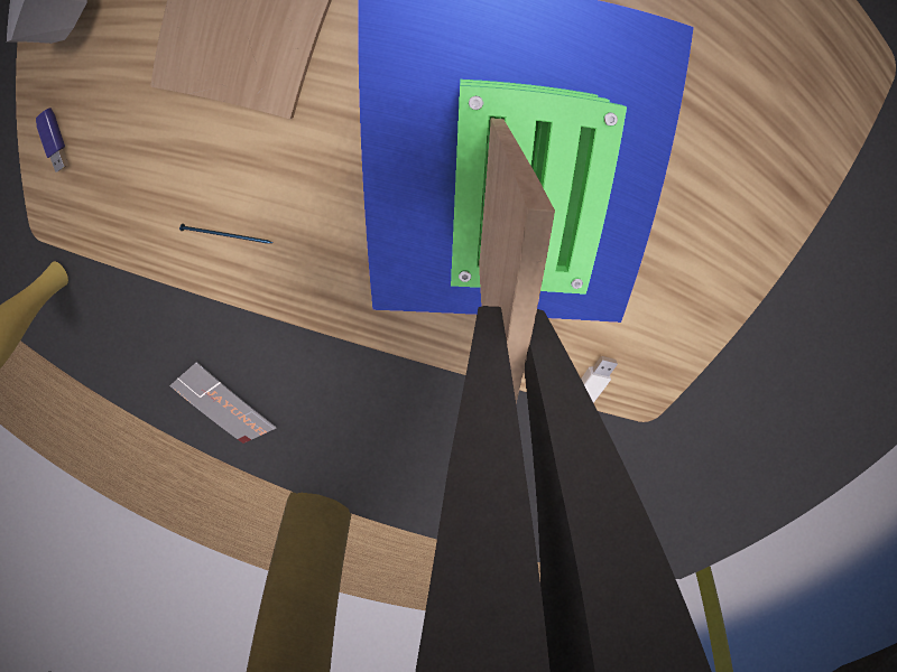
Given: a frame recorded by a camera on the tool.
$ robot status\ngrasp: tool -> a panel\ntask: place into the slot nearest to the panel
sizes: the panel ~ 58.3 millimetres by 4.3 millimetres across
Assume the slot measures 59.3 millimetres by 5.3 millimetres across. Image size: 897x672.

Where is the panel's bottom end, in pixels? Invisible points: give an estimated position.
[490, 197]
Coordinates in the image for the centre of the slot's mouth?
[490, 196]
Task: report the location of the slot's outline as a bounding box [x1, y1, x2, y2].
[477, 116, 505, 267]
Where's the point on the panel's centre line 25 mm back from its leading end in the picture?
[495, 224]
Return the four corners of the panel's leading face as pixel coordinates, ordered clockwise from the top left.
[490, 118], [503, 119], [489, 266], [479, 265]
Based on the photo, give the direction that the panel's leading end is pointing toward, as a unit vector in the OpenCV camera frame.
[0.03, -0.64, 0.77]
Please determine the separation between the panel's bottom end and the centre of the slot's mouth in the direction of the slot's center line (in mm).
0.2
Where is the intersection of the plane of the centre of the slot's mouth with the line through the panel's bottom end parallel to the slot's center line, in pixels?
[490, 197]
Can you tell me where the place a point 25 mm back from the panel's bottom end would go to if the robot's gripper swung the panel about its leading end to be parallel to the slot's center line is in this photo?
[495, 224]
